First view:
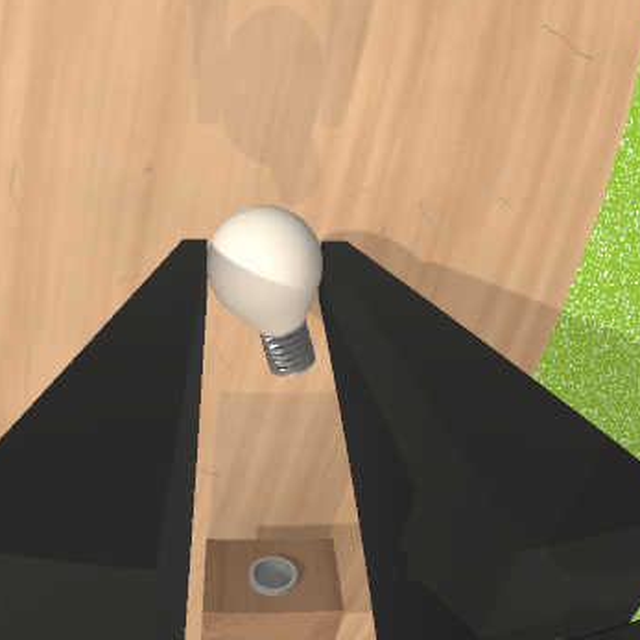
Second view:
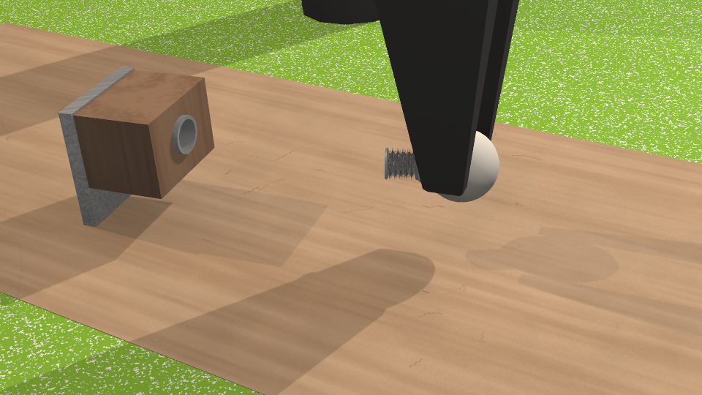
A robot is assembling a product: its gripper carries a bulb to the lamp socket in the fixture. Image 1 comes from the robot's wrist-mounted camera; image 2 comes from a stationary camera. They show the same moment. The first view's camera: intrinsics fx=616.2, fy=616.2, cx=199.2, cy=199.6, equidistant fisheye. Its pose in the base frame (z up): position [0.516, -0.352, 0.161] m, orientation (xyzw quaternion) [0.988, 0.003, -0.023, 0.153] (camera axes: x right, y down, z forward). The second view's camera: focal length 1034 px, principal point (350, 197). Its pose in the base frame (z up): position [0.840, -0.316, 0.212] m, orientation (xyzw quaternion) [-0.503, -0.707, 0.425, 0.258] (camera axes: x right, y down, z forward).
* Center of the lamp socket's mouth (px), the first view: (273, 573)
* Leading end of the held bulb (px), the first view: (292, 363)
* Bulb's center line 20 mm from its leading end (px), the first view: (272, 292)
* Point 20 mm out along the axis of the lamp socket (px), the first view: (278, 534)
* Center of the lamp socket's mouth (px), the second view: (187, 134)
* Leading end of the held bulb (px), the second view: (385, 163)
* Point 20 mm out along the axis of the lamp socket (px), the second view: (233, 140)
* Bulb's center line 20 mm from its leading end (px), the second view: (440, 164)
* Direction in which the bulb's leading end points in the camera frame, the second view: [-1.00, -0.02, 0.07]
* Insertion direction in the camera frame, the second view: [-0.93, -0.13, 0.34]
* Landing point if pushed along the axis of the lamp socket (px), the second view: (188, 138)
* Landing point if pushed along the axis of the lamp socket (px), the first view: (271, 569)
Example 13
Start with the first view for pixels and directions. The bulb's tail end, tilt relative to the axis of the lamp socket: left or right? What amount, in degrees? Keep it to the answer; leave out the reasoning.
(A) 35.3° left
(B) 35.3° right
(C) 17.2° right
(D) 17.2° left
D
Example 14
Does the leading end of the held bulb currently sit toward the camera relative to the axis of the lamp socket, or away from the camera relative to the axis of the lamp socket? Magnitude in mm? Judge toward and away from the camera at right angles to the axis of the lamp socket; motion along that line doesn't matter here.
2 mm away
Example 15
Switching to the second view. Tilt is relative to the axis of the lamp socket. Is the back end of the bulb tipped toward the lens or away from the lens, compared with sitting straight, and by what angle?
Away from the lens, 16.1°
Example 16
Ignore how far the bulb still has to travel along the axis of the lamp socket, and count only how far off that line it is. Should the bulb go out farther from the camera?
No
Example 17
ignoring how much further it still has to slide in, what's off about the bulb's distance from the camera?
it's too far
